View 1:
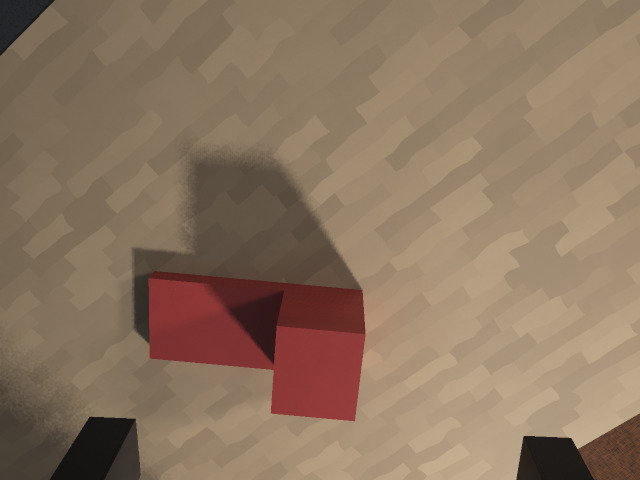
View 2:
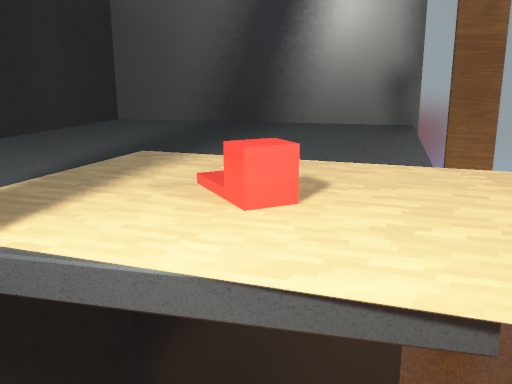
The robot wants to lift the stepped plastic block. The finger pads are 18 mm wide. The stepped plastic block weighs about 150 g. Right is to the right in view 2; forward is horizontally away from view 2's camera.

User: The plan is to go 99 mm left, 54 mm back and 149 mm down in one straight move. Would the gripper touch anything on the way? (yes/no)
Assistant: no
